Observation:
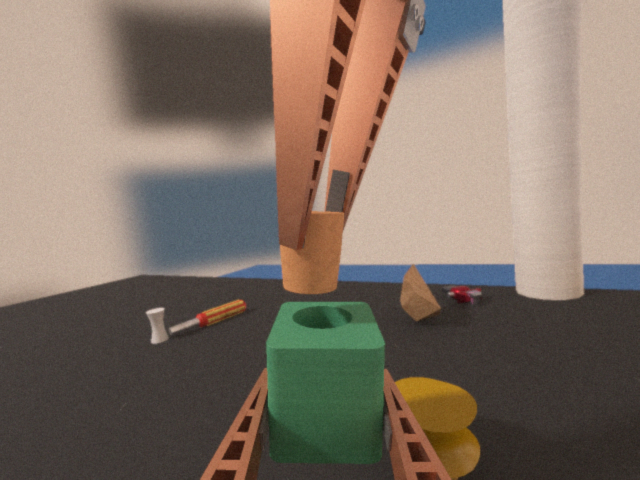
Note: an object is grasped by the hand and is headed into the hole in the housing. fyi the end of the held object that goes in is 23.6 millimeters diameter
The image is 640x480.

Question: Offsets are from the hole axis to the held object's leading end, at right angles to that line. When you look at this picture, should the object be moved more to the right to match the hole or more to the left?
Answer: right
